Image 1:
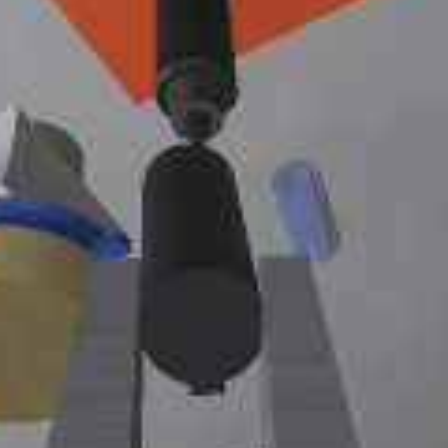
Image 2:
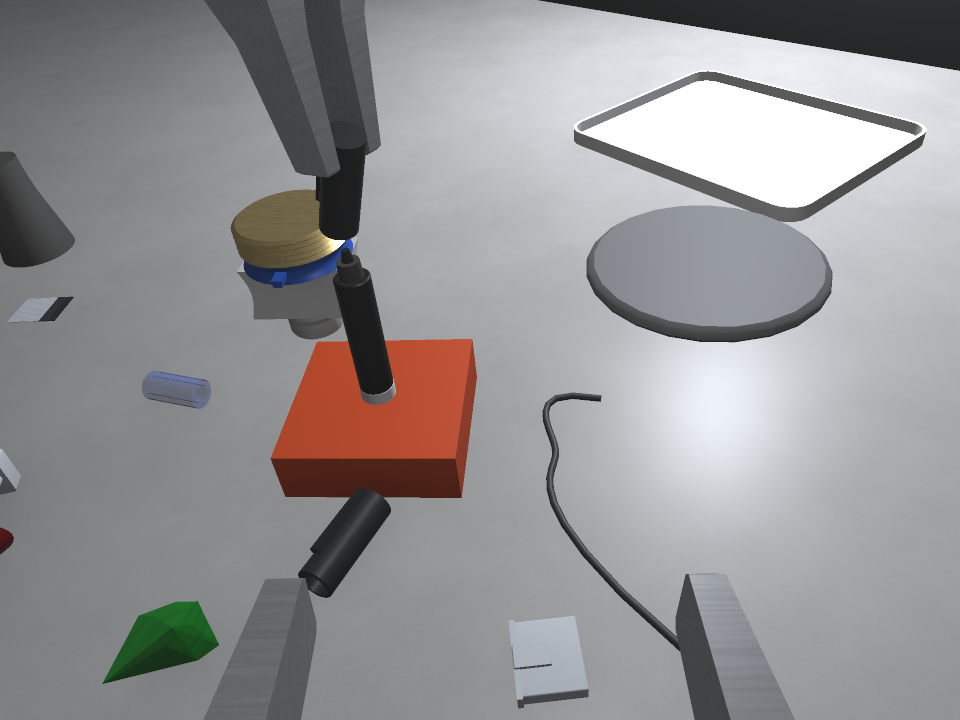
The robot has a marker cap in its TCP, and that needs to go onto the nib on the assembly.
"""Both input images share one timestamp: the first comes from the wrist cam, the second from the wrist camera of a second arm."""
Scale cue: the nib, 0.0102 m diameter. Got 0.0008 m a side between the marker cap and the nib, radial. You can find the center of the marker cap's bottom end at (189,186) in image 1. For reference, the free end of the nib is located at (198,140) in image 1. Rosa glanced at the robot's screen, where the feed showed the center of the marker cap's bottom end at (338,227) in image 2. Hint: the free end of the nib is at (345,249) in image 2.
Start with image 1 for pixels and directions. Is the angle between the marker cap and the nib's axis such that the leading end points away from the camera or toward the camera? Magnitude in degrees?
away, 20 deg
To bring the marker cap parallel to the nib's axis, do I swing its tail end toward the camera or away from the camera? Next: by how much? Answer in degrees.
away, 20 deg
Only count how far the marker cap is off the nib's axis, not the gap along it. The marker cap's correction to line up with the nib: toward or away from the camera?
Toward
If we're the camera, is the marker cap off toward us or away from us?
away from us
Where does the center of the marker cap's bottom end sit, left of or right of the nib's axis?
left
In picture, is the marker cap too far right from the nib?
No
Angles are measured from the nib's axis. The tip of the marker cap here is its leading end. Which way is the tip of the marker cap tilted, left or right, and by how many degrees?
Left, 2 degrees
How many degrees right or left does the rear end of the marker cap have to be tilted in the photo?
2° left.
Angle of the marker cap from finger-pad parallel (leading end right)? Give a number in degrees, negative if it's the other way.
-2
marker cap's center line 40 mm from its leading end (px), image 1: (202,317)
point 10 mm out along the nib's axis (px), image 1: (199,182)
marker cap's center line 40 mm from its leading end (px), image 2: (344,140)
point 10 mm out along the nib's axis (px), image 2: (339,226)
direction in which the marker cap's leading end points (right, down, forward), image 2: [-0.20, 0.60, 0.77]
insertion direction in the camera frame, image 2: [0.08, 0.77, 0.63]
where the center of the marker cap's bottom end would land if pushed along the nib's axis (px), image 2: (343,246)
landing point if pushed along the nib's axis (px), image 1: (188,151)
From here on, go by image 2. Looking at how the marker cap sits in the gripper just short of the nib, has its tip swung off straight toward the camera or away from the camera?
Its tip has swung 17° away from the camera.
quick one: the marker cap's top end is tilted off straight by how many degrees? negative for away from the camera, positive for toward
+17°
